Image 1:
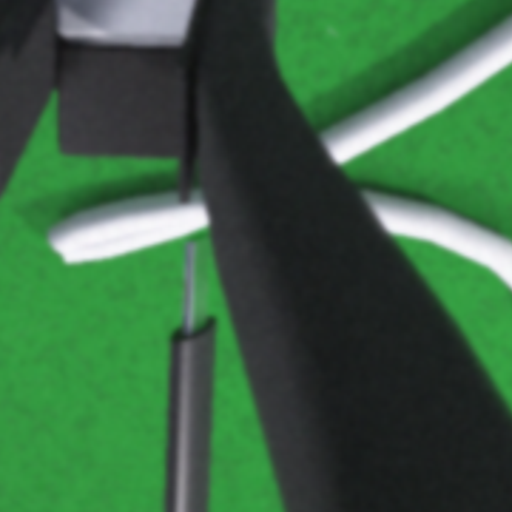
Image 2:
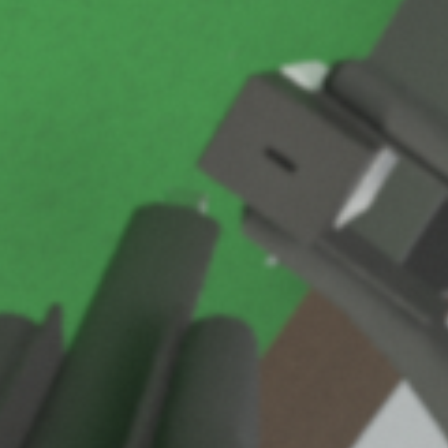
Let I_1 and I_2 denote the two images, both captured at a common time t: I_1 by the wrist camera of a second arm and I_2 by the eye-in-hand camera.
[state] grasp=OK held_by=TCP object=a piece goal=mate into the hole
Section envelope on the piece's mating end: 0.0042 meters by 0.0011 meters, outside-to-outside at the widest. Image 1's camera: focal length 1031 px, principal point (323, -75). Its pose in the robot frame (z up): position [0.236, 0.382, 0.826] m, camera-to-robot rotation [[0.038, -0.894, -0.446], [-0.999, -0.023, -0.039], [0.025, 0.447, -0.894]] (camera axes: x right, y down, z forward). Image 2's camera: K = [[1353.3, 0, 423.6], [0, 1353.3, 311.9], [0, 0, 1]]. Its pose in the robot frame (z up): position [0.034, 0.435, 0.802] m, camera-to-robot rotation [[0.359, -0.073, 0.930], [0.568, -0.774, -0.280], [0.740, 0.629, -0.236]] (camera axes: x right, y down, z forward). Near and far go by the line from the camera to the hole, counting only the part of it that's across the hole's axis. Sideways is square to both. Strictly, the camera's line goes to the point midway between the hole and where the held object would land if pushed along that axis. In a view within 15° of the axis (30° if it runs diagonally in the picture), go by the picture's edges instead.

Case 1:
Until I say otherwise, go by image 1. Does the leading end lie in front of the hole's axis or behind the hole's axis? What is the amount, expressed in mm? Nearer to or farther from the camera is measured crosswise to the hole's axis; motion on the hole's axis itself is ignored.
behind, 3 mm

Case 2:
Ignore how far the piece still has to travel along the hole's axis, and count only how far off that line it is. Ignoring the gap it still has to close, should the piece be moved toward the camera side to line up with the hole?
Yes
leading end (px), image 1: (197, 237)

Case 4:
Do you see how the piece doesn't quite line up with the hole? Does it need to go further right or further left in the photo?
It needs to go further left.

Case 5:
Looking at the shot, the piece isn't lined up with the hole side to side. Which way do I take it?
Left
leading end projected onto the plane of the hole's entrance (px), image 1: (198, 109)
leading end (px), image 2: (187, 193)

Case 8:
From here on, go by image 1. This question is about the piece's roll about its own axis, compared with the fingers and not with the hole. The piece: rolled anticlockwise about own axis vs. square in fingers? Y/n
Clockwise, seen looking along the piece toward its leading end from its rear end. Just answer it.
no
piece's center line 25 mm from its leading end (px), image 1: (188, 478)
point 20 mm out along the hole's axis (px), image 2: (225, 182)

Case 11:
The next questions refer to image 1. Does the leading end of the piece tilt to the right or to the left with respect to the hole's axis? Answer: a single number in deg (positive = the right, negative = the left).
2

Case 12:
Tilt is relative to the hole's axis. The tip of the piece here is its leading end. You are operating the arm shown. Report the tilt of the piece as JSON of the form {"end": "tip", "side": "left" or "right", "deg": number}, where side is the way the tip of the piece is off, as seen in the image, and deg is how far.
{"end": "tip", "side": "right", "deg": 2}

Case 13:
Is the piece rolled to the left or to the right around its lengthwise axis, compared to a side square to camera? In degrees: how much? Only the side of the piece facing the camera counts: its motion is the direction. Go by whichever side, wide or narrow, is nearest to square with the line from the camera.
Unclear from this view: somewhere between 49° left and 15° left. A closer look or another angle would help.
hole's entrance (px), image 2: (280, 160)
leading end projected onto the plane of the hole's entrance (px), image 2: (230, 176)
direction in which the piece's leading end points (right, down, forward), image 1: [0.03, -1.00, 0.05]

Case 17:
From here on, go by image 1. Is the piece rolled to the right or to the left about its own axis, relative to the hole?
left
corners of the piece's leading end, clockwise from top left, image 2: (168, 184), (208, 192), (206, 202), (167, 194)
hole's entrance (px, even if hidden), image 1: (143, 123)

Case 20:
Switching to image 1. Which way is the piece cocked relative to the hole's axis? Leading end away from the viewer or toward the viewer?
away

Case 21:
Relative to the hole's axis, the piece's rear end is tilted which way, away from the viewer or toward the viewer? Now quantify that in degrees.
toward, 15°

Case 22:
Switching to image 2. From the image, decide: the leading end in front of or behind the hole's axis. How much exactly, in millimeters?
behind, 6 mm
